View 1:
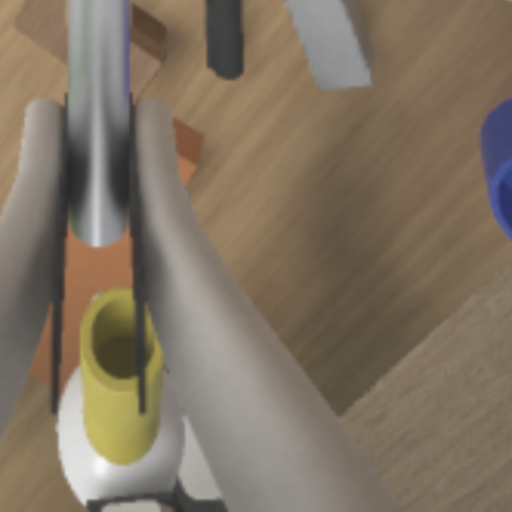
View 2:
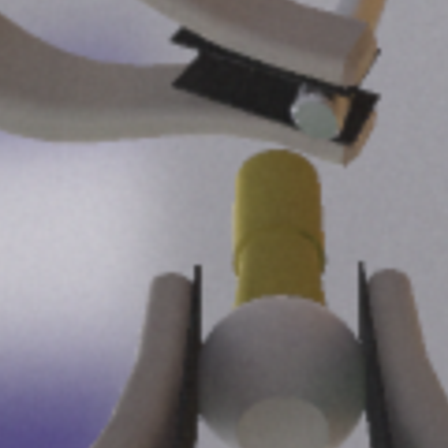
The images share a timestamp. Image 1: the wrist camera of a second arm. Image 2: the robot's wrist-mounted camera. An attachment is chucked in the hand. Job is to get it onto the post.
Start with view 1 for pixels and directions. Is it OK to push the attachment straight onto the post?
No. Tilt the attachment's rear end 18° closer to the camera, pivoting on its leading end. Move the attachment 4.2 mm left and 0.9 mm farther from the camera. Then slide it straight on.

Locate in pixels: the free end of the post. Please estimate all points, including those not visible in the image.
(98, 222)

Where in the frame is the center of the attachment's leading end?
(122, 337)

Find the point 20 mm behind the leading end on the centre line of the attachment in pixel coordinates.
(121, 389)

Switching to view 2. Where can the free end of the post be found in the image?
(316, 120)

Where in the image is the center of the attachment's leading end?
(277, 183)

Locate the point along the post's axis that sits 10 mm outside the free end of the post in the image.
(302, 156)

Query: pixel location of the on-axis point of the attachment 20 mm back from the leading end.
(279, 280)

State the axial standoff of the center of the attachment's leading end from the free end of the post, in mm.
21.9

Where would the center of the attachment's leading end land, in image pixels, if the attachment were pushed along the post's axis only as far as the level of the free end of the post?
(311, 101)

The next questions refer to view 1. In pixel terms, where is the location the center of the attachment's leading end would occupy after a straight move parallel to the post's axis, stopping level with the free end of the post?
(123, 227)
